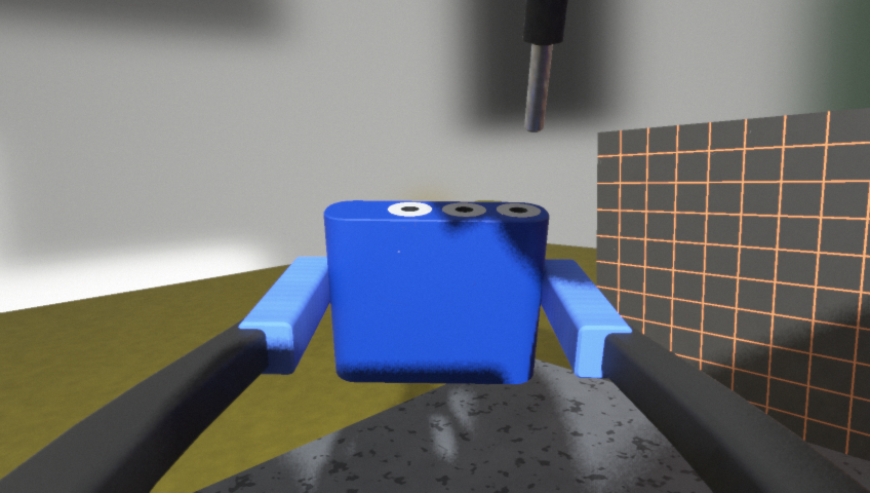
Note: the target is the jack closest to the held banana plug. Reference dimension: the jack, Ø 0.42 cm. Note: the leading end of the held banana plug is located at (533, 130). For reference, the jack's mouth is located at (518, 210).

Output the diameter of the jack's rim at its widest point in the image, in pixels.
19
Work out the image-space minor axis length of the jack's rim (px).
6
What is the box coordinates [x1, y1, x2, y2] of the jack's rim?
[508, 207, 527, 213]
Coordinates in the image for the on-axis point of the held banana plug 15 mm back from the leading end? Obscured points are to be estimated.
(541, 56)
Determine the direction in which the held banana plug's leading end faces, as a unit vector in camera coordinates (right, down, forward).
[0.01, 0.83, 0.55]
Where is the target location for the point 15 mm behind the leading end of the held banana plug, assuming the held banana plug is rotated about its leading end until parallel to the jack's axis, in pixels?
(539, 54)
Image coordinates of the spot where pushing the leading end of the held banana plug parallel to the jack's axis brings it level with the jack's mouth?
(527, 209)
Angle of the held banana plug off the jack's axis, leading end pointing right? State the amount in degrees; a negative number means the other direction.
-1
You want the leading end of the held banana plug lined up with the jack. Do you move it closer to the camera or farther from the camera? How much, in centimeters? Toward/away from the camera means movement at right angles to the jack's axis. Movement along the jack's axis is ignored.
0.1 cm closer
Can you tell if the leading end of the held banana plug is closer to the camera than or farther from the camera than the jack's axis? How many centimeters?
0.1 cm farther
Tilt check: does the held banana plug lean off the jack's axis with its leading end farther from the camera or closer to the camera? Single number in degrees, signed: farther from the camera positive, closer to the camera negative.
11
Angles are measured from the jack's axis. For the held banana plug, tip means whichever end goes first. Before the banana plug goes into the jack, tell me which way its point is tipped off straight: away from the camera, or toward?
Away
